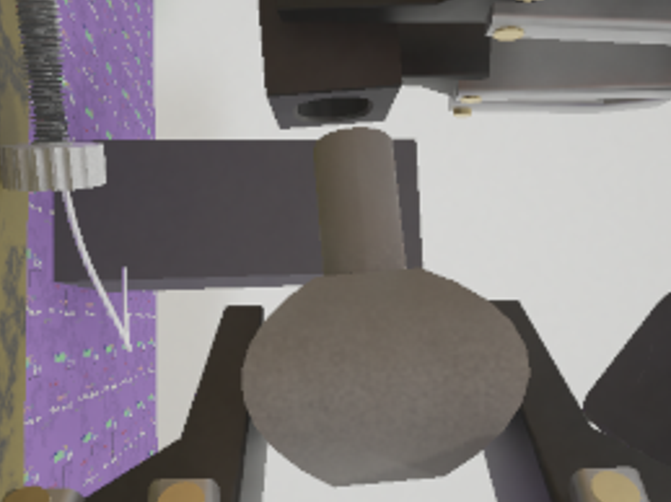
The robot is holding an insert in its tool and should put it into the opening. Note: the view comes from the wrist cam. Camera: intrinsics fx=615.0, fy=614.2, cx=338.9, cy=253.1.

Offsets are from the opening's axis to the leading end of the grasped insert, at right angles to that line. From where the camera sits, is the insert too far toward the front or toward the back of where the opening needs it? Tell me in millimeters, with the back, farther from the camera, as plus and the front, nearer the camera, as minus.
-14.5 mm
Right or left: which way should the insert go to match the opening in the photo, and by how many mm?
Left, 2.7 mm
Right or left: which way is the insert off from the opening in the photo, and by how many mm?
Right, 2.7 mm
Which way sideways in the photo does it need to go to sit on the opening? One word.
left
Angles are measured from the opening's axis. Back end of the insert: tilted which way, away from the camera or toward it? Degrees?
Toward the camera, 12°
